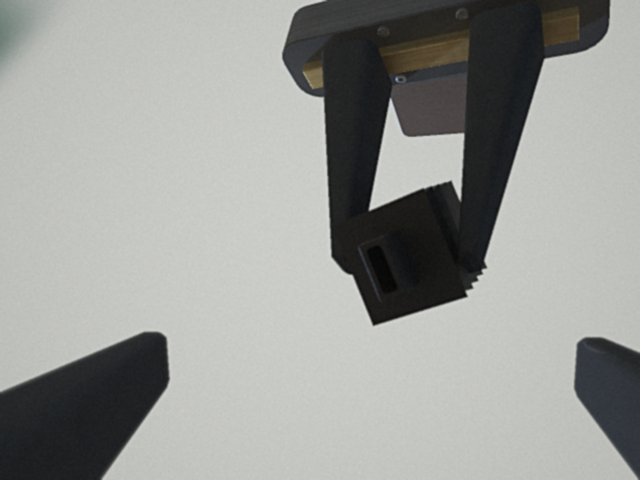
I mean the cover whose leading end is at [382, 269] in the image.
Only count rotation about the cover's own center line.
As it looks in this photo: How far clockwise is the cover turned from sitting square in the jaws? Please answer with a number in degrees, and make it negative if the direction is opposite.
-17.9
